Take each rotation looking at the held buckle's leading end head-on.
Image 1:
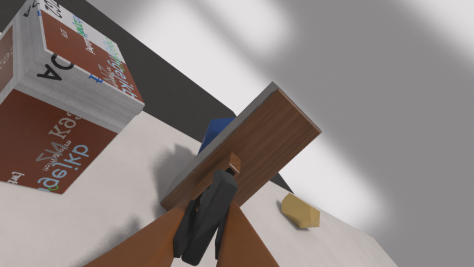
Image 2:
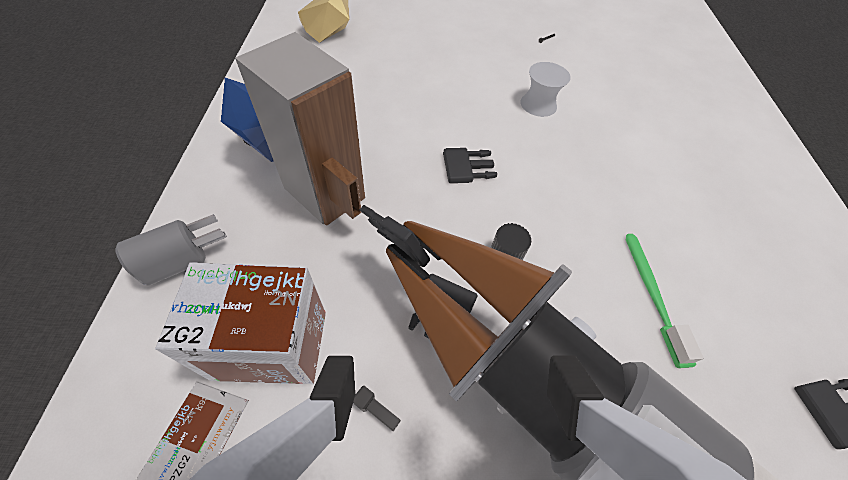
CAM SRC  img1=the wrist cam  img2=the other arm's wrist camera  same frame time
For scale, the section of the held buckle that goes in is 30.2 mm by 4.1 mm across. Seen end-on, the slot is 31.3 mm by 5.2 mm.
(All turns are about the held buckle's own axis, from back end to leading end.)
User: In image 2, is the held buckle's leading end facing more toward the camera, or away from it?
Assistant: away
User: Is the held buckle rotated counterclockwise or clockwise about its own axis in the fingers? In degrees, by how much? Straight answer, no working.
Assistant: 27 deg counterclockwise
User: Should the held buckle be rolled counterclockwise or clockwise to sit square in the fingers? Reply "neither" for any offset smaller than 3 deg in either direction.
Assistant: clockwise
